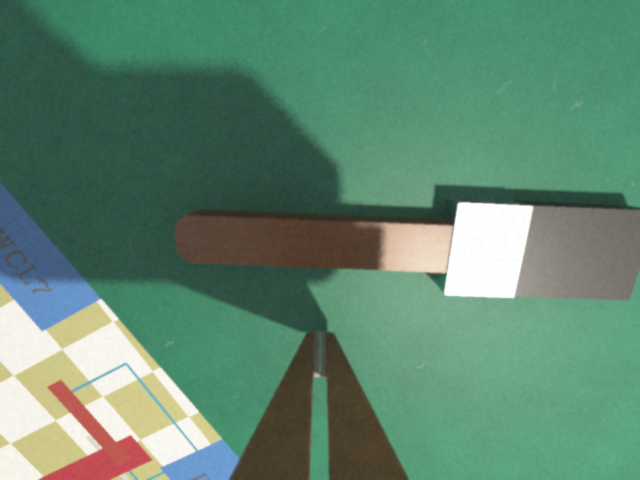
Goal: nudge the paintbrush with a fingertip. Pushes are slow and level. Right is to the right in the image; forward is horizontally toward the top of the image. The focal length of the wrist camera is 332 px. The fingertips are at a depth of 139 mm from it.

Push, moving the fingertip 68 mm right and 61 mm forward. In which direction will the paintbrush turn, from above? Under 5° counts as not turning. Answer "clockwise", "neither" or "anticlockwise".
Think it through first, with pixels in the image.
The push goes from [320, 337] to [504, 192].
In the image, it goes mostly right.
The center of mass is at [437, 245].
The push's line passes through the center of mass.
Pushing right, through the center of mass, slides it with almost no turn.
Answer: neither
